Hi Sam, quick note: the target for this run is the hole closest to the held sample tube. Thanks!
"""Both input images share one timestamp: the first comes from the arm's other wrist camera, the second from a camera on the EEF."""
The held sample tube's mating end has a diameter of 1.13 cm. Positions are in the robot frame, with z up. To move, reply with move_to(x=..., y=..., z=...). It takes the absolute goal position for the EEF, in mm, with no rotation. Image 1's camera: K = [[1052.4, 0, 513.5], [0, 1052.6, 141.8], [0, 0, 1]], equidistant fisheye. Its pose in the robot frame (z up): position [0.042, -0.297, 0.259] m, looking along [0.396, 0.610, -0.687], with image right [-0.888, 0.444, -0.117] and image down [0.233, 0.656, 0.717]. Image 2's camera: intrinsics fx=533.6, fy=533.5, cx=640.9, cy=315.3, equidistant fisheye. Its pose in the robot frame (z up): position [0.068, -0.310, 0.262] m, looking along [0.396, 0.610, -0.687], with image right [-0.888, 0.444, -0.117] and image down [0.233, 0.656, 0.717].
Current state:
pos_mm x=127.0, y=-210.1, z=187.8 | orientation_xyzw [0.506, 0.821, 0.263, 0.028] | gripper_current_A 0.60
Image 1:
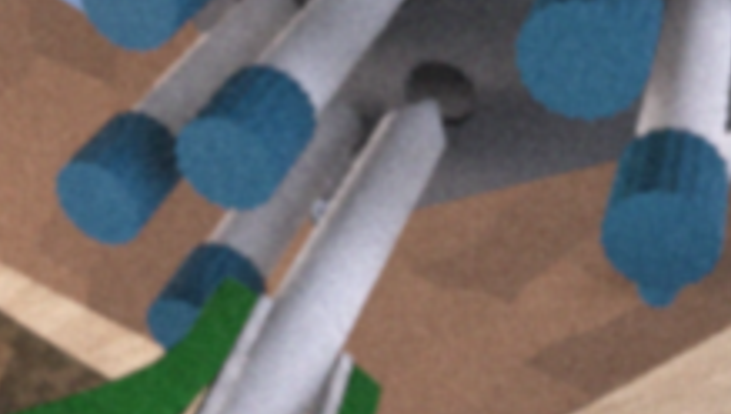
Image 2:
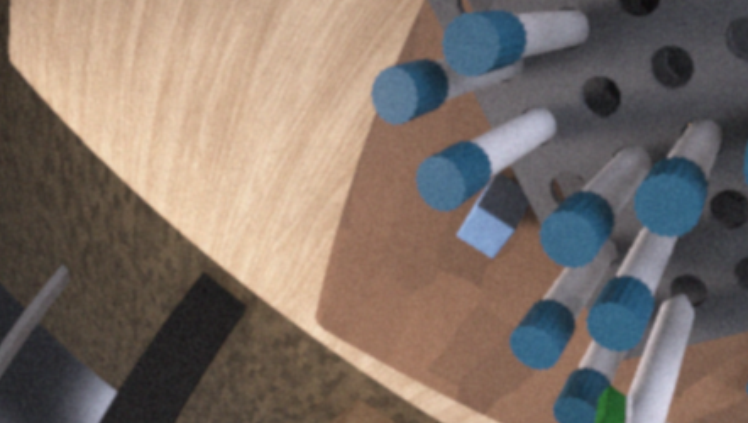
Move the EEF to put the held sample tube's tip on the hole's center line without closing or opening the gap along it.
move_to(x=124.2, y=-211.6, z=187.4)
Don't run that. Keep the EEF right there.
move_to(x=127.0, y=-210.1, z=187.8)
